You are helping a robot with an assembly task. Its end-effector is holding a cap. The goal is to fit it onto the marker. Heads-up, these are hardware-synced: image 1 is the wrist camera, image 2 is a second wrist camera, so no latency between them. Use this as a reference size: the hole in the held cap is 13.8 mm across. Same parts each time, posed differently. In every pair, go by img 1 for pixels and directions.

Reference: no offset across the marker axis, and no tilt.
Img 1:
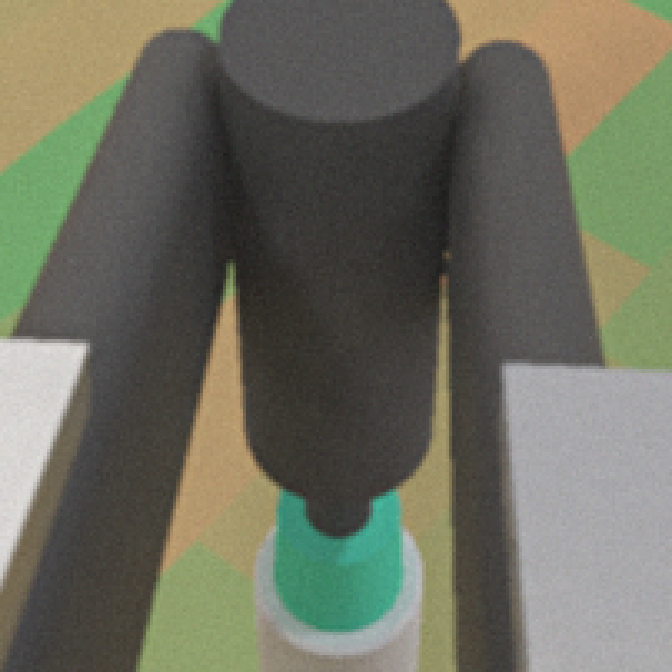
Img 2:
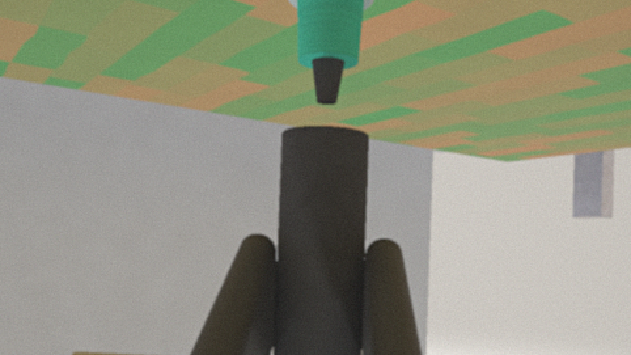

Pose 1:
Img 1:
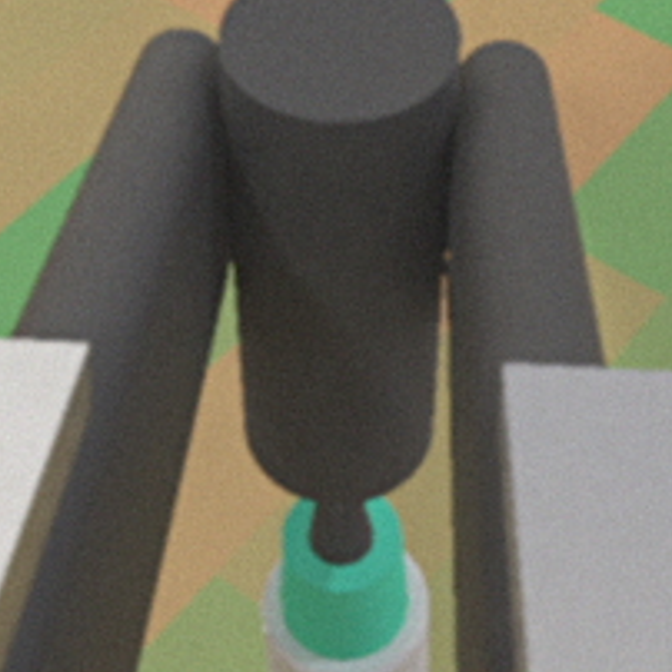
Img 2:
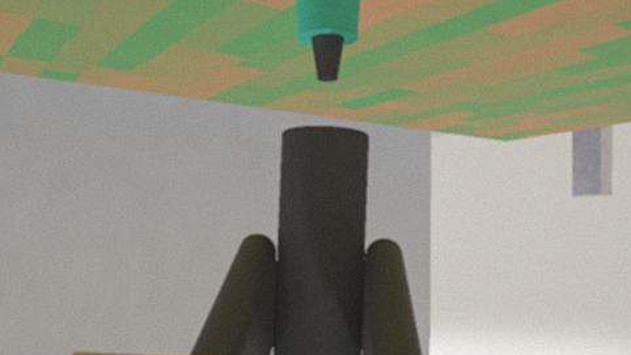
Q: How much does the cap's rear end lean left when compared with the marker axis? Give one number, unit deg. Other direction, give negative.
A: -2

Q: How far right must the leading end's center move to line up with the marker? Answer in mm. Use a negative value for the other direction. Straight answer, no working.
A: -0.3

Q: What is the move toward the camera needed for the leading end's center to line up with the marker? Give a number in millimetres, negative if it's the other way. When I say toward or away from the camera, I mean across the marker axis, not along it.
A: -0.1

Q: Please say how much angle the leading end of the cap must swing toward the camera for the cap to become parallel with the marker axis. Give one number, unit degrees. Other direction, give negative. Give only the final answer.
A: 1
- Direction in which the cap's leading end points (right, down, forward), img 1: [0.00, 0.74, 0.68]
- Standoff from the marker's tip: 10.3 mm

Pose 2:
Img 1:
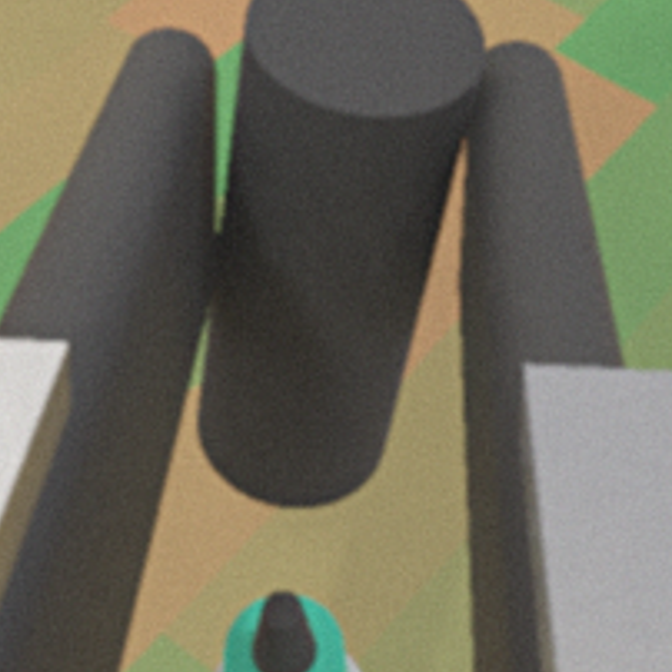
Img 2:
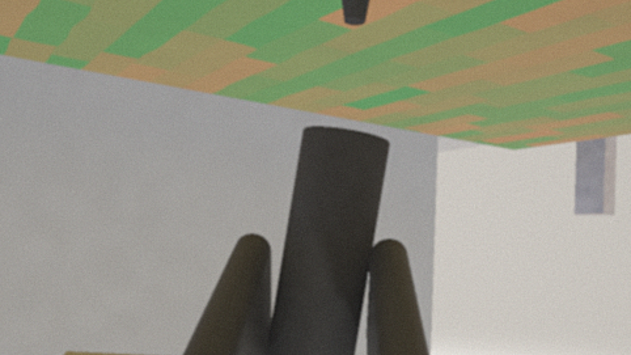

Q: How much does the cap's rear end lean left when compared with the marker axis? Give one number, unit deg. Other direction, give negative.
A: -7

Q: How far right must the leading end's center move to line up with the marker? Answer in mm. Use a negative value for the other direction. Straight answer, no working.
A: -1.5

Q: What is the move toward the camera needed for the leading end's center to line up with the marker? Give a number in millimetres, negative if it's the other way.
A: 6.6

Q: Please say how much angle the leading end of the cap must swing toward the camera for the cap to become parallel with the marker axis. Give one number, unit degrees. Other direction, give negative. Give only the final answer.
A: -1
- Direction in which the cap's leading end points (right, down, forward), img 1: [-0.12, 0.75, 0.65]
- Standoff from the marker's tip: 19.1 mm
